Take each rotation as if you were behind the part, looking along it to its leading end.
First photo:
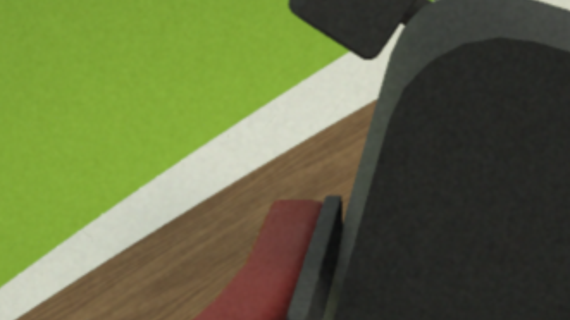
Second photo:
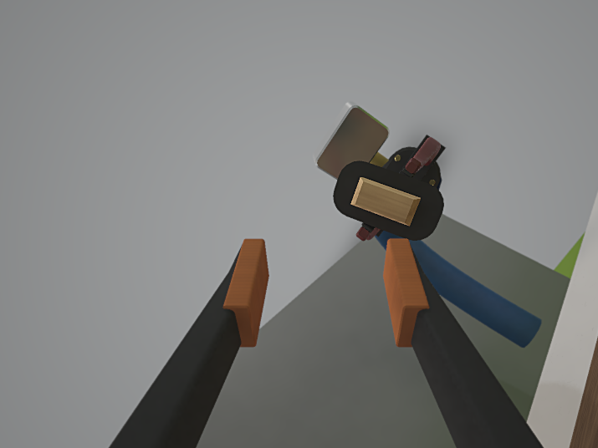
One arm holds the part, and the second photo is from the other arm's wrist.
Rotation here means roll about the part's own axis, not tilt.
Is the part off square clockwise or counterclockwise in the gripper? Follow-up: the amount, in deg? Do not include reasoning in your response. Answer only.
Clockwise, 15.8°
